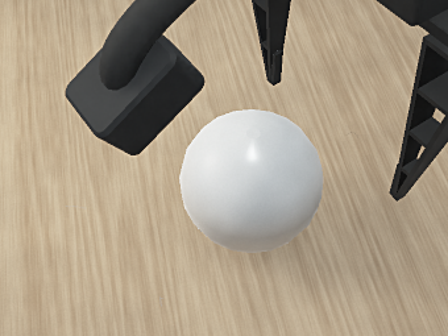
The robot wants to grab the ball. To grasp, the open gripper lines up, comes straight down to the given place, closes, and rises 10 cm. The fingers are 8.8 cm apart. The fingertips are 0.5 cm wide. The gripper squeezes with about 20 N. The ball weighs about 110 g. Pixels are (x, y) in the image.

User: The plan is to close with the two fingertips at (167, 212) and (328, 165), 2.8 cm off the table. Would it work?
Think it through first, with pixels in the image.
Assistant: Way in: clear.
The fingers overlap it by 4.3 cm from their tips.
Width at the pads: 7.1 cm
Once gripped, the pads press on it head-on.
Weight: about 110 g
Center of mass: (251, 180), 0.2 cm horizontally from the middle of where it's gripped
The pads can hold that.
Answer: Yes
